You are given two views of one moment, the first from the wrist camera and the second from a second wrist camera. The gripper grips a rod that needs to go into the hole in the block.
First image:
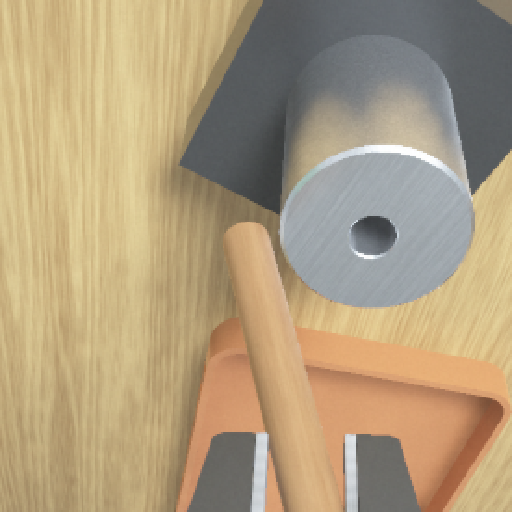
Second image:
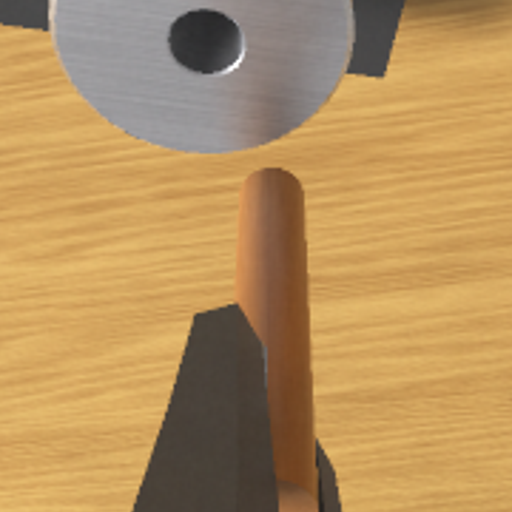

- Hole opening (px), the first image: (372, 237)
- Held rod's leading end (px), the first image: (245, 240)
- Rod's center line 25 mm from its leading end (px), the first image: (270, 338)
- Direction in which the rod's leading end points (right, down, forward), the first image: [-0.22, -0.82, 0.53]
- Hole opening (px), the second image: (205, 43)
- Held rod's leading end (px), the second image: (271, 197)
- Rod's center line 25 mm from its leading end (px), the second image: (271, 293)
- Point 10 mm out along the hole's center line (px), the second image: (202, 93)
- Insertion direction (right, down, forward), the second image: [0.00, -0.78, 0.63]
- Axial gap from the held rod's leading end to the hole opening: 2.4 mm
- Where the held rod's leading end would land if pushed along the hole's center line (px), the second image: (271, 185)
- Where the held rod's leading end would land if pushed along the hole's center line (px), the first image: (246, 232)
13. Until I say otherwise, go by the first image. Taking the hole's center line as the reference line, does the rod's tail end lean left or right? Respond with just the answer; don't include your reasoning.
Right
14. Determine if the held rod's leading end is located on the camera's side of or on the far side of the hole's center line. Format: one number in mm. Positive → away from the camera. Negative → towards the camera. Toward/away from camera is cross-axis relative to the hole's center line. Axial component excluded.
-0.5
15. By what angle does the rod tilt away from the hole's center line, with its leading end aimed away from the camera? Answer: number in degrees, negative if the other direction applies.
-6
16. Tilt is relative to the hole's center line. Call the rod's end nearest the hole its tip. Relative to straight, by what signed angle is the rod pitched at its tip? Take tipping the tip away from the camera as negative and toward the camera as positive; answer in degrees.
+6°
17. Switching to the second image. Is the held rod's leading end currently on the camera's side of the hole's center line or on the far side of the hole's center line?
Far side
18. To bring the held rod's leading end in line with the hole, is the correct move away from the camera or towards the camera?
Towards
